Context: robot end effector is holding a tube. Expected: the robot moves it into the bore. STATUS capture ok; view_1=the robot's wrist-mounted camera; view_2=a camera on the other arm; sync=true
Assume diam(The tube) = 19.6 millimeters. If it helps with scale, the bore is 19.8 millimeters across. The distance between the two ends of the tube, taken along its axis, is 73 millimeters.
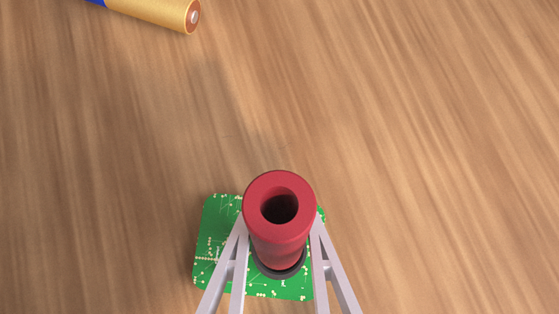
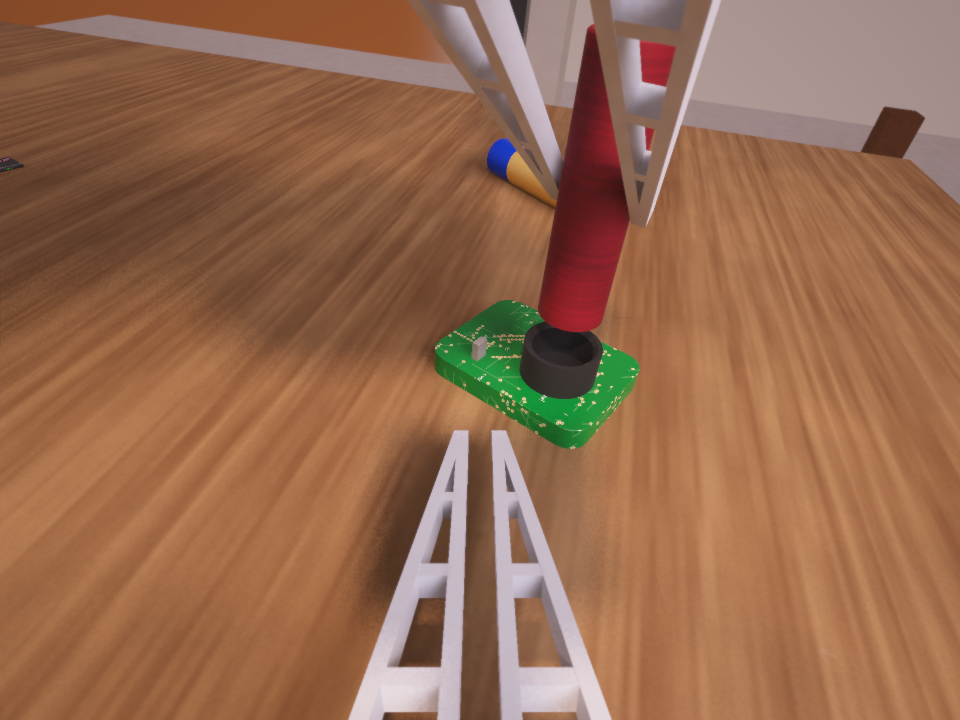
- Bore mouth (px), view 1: x=279, y=249
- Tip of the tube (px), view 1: x=279, y=245
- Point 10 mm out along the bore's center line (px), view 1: x=279, y=246
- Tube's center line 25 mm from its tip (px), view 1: x=279, y=235
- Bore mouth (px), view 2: x=563, y=343
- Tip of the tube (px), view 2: x=570, y=312
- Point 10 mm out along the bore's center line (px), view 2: x=569, y=317
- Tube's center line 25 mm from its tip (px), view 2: x=587, y=236
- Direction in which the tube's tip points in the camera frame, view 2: [-0.08, 0.77, 0.64]
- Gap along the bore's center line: 12 mm
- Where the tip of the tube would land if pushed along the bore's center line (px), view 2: x=563, y=343
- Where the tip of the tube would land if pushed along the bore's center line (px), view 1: x=279, y=249

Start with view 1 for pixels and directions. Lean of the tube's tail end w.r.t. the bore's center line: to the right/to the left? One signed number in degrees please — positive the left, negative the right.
0

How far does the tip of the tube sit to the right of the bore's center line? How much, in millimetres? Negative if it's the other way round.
0

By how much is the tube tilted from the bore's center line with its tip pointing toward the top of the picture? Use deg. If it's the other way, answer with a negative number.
0
